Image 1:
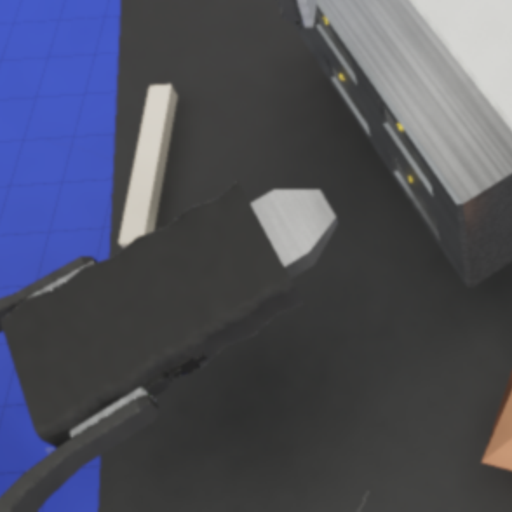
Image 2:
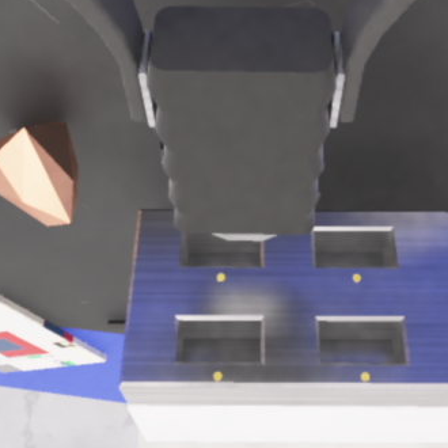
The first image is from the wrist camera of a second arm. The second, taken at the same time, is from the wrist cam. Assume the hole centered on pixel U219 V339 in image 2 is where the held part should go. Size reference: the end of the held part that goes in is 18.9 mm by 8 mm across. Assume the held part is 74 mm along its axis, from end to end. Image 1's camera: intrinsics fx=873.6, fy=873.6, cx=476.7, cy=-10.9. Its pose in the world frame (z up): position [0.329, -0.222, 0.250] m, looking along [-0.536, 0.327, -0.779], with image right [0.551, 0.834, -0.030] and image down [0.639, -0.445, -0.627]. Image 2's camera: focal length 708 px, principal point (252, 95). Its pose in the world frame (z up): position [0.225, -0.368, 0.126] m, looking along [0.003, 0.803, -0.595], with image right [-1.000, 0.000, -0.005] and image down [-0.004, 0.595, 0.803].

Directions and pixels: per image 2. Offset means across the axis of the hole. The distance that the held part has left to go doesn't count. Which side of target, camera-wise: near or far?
Far.
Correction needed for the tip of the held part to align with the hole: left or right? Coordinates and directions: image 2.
Left
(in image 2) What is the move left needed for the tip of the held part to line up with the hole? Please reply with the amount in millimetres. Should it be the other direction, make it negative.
8.2
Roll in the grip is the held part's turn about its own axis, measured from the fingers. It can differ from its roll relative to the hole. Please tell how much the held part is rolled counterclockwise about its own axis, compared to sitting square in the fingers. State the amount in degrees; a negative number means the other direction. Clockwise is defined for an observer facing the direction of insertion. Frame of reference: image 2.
-1
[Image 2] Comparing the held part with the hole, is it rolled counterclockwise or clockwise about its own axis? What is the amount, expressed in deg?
1° clockwise
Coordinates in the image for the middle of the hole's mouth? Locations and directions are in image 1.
(404, 146)
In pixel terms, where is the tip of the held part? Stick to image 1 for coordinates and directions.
(328, 206)
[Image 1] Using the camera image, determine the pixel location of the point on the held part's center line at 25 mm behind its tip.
(235, 261)
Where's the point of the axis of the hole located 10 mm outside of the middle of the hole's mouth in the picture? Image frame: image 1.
(367, 168)
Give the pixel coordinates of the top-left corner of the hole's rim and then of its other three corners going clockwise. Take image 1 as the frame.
(379, 101), (427, 170), (430, 191), (384, 124)
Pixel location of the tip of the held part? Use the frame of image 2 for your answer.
(245, 233)
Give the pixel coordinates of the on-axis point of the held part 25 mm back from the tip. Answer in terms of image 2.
(244, 183)
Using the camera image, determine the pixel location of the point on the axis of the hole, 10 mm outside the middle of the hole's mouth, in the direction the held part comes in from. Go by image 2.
(217, 326)
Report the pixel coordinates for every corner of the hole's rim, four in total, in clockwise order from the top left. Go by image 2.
(178, 318), (261, 319), (261, 361), (175, 360)
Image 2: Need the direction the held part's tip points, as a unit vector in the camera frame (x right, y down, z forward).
[0.00, 0.60, 0.80]
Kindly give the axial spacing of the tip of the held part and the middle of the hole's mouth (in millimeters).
20.0
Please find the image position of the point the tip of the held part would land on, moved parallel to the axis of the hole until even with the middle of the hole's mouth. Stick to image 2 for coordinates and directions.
(245, 266)
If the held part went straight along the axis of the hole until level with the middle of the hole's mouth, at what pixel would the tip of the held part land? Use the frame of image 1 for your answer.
(398, 165)
